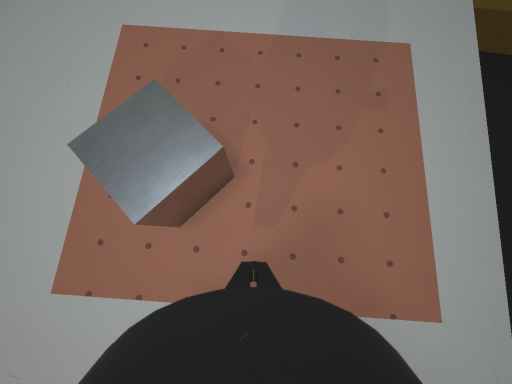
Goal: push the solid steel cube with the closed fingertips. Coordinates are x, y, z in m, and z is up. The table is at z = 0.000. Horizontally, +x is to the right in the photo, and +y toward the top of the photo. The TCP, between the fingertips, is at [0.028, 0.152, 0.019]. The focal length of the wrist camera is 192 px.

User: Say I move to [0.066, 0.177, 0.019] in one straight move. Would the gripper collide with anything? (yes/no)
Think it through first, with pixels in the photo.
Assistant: Path of the gripper's tip: [253, 264] to [305, 228]
Height above the table: 0.019 m to 0.019 m
Nothing is in the way.
Answer: no
